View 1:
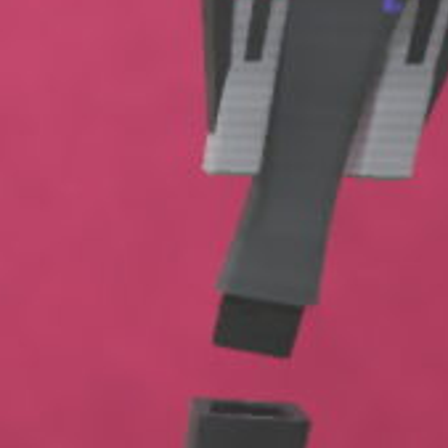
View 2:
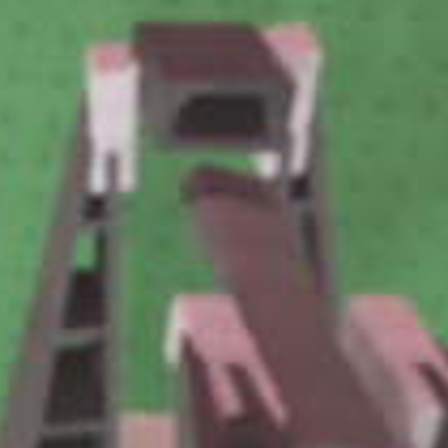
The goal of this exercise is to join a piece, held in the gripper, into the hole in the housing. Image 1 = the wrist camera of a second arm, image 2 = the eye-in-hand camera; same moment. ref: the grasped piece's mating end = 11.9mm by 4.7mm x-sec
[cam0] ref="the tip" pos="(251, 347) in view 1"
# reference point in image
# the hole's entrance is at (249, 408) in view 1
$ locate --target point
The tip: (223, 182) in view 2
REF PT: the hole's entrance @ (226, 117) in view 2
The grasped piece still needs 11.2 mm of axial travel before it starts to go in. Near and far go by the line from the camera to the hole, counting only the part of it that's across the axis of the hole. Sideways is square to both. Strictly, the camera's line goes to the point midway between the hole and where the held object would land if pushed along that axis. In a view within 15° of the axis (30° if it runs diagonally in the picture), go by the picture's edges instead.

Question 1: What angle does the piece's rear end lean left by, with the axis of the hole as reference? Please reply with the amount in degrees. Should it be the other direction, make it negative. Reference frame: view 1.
-4

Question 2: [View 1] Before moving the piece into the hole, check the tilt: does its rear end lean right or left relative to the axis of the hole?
Right

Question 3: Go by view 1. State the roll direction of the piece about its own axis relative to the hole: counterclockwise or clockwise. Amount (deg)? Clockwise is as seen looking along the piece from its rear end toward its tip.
17 degrees clockwise

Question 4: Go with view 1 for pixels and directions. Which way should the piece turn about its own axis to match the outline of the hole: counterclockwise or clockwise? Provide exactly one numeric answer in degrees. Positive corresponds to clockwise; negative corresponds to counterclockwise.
-17

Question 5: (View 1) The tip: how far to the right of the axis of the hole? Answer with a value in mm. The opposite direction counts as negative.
-1.4

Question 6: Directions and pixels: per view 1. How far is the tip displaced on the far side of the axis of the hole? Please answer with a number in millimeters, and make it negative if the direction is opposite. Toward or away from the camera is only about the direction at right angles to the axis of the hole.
-4.5

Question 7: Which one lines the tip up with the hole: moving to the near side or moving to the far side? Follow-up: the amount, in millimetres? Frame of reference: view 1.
4.5 mm to the far side

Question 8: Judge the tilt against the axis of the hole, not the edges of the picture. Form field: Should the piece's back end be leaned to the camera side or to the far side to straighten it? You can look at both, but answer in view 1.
The back end should be leaned 8° to the far side.
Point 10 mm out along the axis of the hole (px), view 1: (260, 349)
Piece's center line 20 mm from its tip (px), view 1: (286, 216)
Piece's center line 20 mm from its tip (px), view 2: (267, 285)
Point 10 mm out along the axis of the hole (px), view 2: (245, 150)
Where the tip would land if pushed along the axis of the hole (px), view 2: (203, 145)
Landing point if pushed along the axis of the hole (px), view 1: (238, 415)
